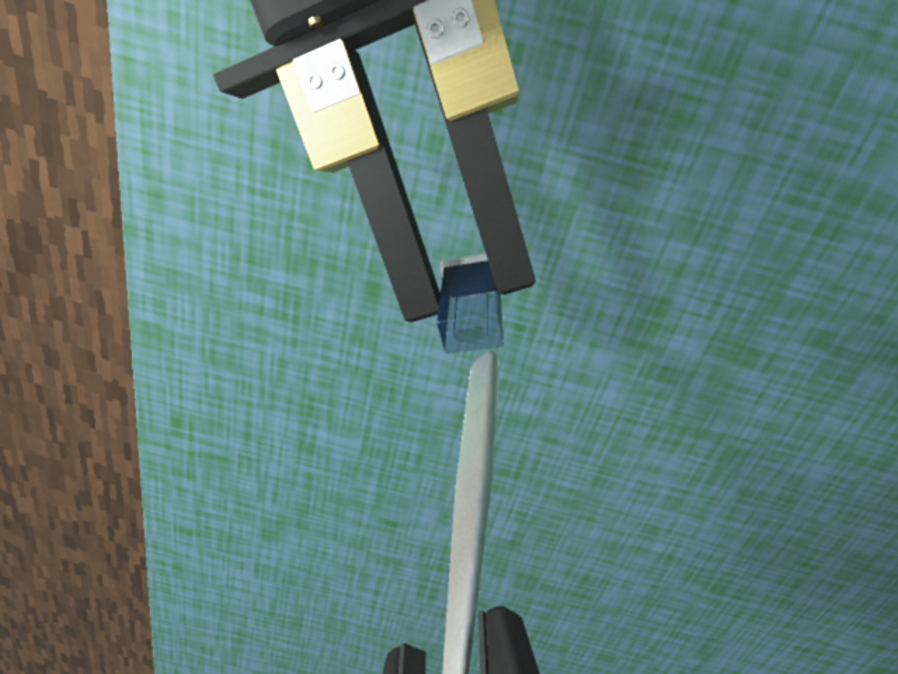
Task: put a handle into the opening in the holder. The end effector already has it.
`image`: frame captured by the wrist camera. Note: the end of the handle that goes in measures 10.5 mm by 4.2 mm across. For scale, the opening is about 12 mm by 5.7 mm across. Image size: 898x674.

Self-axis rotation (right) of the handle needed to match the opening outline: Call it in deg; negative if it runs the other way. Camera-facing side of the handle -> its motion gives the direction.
32
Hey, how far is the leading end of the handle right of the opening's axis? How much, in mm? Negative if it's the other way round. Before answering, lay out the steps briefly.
Leading end at [485, 357], opening at [470, 334]
Gap along the axis ≈ 15.0 mm
Pushed straight in, it lands at [485, 328]
Its miss has a component of 14.9 px right
Scale that way ≈ 2.93 px/mm
Offset = 14.9 / 2.93 = 5.1 mm
Final answer: 5.1
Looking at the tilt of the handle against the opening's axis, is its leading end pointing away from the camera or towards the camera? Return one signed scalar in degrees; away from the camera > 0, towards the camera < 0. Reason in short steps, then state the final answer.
Leading end at [485, 357]
50 mm back along its center line: [472, 491]
If it were straight, that would be at [486, 494]
The difference has a component of 2.9 px towards the camera
At about 2.46 px/mm, that's 2.9 / 2.46 = 1.2 mm
Its tail end leans asin(1.2 / 50) = 1° that way, so its leading end points away from the camera
Final answer: 1
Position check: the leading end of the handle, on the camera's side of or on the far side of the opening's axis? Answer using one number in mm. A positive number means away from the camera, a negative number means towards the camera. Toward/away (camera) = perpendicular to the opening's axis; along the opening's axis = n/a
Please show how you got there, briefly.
Leading end at [485, 357], opening at [470, 334]
Gap along the axis ≈ 15.0 mm
Pushed straight in, it lands at [485, 328]
Its miss has a component of 6.9 px towards the camera
Scale that way ≈ 2.31 px/mm
Offset = 6.9 / 2.31 = 3.0 mm
Final answer: -3.0
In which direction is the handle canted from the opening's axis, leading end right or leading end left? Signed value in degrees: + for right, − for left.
4
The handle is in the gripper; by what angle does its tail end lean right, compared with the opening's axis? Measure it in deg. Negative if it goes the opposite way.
-4
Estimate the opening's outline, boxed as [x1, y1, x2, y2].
[453, 327, 487, 342]
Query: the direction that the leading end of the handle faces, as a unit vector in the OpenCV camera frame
[0.12, -0.61, 0.79]
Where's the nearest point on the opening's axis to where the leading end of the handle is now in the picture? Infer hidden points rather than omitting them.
[469, 363]
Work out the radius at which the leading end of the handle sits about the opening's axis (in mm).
5.9
